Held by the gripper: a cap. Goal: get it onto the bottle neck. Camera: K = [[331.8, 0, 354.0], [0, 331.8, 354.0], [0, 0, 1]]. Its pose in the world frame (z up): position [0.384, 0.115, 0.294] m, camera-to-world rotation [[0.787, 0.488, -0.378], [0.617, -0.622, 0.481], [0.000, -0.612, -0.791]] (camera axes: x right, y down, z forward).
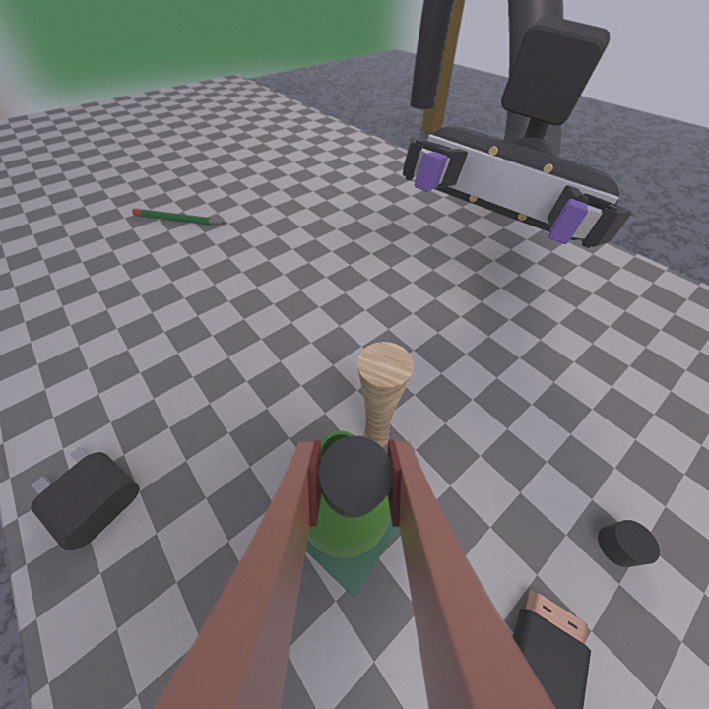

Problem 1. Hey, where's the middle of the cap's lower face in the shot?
[352, 482]
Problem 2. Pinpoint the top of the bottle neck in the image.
[340, 451]
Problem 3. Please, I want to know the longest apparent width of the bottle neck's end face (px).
46
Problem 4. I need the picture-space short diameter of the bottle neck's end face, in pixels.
44
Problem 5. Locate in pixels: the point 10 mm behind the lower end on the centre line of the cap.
[354, 476]
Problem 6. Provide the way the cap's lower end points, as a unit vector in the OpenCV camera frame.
[-0.06, 0.50, 0.86]
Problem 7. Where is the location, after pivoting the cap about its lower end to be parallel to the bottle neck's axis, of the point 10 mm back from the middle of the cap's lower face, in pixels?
[352, 471]
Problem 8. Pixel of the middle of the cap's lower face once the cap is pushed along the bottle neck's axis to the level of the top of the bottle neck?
[352, 483]
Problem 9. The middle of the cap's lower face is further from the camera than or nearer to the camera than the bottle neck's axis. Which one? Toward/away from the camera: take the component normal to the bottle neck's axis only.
Nearer
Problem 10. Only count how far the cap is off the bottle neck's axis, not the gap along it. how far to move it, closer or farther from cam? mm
farther, 10.7 mm
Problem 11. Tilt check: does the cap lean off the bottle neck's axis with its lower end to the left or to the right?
Left
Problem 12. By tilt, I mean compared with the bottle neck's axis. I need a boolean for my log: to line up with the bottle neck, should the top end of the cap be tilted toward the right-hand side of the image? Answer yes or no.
no
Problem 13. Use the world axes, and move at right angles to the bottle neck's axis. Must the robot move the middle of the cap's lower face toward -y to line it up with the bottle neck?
No
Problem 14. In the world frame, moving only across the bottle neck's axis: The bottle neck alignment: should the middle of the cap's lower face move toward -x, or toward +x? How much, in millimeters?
9.8 mm -x
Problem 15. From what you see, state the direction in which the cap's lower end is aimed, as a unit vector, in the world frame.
[-0.13, 0.07, -0.99]
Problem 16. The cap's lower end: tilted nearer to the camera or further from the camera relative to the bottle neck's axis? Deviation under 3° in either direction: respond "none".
Further
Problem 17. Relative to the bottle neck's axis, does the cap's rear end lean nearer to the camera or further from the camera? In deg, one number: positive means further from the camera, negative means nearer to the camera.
-8
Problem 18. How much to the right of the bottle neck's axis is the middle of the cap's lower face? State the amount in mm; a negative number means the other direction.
3.5
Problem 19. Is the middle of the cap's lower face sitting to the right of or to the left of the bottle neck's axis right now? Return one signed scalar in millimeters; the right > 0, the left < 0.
3.5
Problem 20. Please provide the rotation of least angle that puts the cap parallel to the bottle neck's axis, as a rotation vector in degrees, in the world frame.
[-4, -7, 0]
